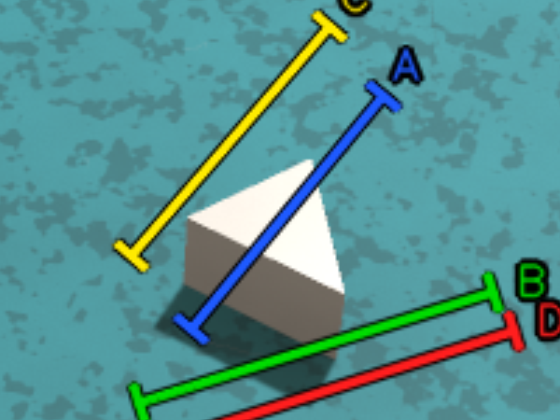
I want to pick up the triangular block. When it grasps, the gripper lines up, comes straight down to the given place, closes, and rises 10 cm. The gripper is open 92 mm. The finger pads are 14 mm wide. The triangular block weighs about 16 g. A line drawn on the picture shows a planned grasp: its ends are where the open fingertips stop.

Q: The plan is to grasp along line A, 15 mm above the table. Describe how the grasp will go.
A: It's held firmly, and lifts cleanly.
